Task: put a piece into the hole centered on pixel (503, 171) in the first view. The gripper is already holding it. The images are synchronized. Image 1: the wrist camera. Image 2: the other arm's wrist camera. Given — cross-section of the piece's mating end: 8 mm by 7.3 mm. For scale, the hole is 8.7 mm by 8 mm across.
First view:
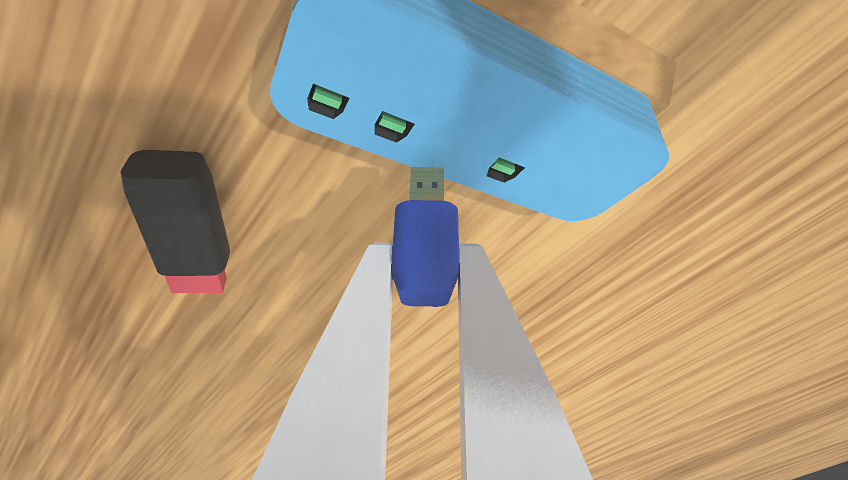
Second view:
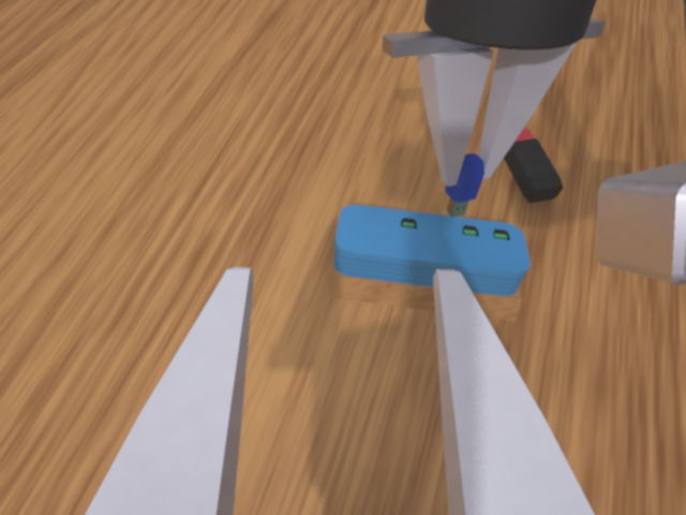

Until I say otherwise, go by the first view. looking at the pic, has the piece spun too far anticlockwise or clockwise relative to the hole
anticlockwise
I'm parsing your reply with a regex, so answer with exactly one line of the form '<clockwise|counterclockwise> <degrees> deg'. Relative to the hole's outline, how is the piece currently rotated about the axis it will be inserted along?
counterclockwise 27 deg
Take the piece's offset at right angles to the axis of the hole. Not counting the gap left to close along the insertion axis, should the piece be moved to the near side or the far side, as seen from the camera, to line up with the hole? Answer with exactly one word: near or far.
far
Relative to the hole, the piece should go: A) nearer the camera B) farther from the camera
B
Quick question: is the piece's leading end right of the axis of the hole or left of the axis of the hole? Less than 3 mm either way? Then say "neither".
Left
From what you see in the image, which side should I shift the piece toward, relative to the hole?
The right
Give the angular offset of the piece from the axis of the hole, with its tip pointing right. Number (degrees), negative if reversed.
1
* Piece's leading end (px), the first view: (427, 176)
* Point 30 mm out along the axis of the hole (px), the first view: (514, 266)
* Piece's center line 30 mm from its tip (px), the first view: (425, 285)
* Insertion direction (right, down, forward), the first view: [0.01, -0.84, 0.54]
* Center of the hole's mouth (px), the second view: (408, 223)
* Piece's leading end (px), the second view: (454, 212)
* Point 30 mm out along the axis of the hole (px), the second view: (418, 177)
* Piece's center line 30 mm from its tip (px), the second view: (469, 164)
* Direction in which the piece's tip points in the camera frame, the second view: [-0.07, 0.69, 0.72]
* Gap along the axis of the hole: 9.7 mm
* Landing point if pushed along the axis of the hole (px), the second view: (450, 226)
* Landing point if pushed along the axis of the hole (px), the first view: (427, 147)
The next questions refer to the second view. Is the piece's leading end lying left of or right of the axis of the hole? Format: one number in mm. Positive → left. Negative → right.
-22.1
